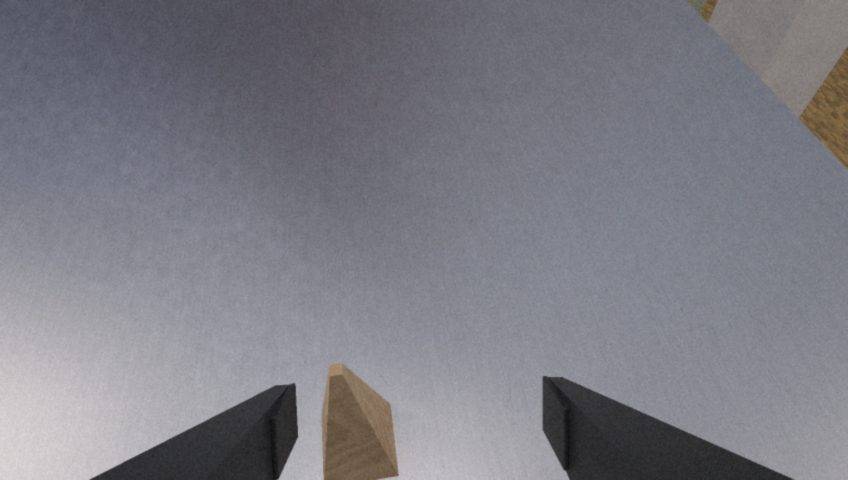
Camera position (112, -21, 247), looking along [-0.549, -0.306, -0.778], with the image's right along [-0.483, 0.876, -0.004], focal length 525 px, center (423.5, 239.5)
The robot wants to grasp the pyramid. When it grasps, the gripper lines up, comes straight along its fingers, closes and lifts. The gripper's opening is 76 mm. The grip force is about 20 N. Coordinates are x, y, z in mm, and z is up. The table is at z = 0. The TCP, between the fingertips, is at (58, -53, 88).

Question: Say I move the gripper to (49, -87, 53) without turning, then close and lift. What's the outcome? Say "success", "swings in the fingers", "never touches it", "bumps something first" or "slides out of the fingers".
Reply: success
